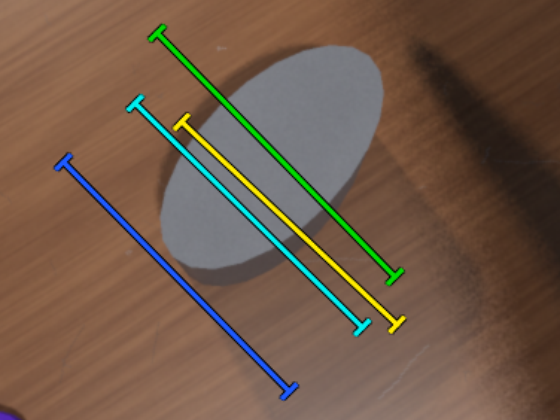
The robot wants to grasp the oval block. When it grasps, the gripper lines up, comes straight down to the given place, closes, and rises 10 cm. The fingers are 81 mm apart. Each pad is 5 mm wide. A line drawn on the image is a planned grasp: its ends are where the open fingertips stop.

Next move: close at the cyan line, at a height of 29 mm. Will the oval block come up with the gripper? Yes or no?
Yes
